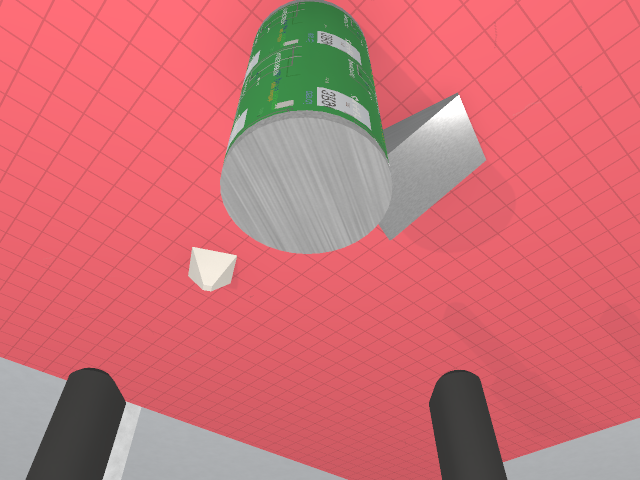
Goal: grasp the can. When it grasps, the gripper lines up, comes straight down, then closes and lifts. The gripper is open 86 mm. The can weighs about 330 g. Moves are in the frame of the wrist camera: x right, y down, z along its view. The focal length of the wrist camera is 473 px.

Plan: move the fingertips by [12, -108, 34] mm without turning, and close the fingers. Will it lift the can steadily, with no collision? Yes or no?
No

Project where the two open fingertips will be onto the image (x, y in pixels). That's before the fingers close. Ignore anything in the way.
[195, 47] and [441, 50]

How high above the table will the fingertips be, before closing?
100 mm
